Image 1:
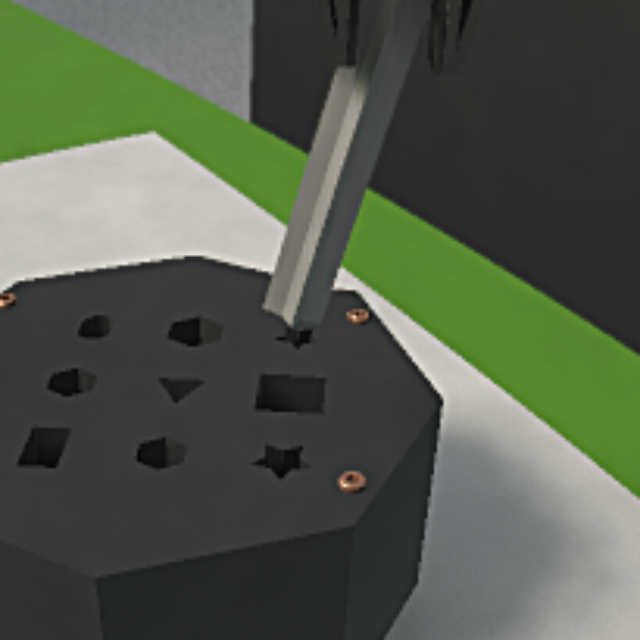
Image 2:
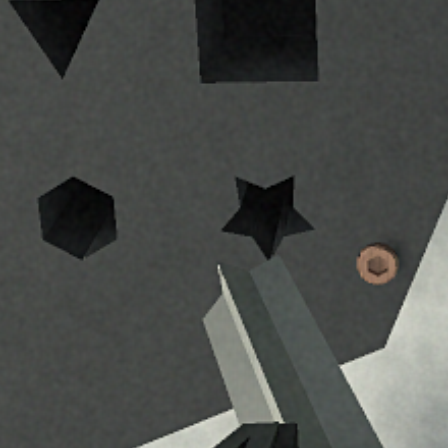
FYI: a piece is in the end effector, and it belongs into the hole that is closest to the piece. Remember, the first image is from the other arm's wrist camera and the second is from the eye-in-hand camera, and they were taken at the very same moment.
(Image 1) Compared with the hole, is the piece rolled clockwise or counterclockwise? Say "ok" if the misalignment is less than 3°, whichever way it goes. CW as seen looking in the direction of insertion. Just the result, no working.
ok
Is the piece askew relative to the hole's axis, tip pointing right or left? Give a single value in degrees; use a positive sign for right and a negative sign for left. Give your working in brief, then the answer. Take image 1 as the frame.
Tip at (291, 314)
50 mm back along its center line: (382, 35)
If it were straight, that would be at (304, 23)
The difference has a component of 78.9 px right
At about 6.84 px/mm, that's 78.9 / 6.84 = 11.5 mm
Its back end leans asin(11.5 / 50) = 13° that way, so its tip points left
Answer: -13
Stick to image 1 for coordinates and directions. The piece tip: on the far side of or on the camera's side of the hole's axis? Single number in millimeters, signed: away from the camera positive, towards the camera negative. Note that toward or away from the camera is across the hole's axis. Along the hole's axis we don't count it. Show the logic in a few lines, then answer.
Image 1: tip at (291, 314), hole at (282, 460)
Image 2: tip at (250, 296), hole at (266, 215)
Let g be the gap along the axis, d the offset away from image 1's camera, and s the offset to the right in image 1
s ≈ 0.8 mm
In image 1 it looks 24.6 mm out along the axis: 0.8 g + 0.6 d = 24.6
In image 2 it looks 8.2 mm out along the axis: 0.31 g - 0.89 d - 0.33 s = 8.2
Solving: g = 30.0 mm, d = 1.0 mm
Answer: 1.0
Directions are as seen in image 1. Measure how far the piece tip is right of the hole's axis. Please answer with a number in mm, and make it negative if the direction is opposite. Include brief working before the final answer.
Tip at (291, 314), hole at (282, 460)
Gap along the axis ≈ 30.1 mm
Pushed straight in, it lands at (286, 457)
Its miss has a component of 4.1 px right
Scale that way ≈ 5.45 px/mm
Offset = 4.1 / 5.45 = 0.8 mm
Answer: 0.8
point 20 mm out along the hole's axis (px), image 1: (285, 367)
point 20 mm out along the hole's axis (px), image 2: (252, 271)
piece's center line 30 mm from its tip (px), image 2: (302, 413)
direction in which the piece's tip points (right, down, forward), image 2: [-0.22, -0.40, 0.89]
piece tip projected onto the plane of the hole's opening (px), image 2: (272, 207)
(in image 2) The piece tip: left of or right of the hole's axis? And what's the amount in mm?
right, 0.4 mm
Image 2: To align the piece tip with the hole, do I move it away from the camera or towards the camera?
away
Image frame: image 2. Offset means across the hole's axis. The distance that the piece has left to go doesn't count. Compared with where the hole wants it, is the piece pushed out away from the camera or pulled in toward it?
Pulled in
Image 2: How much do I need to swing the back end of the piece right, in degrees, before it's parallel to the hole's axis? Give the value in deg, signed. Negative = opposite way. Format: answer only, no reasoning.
-13
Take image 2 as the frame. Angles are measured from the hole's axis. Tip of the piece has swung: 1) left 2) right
1
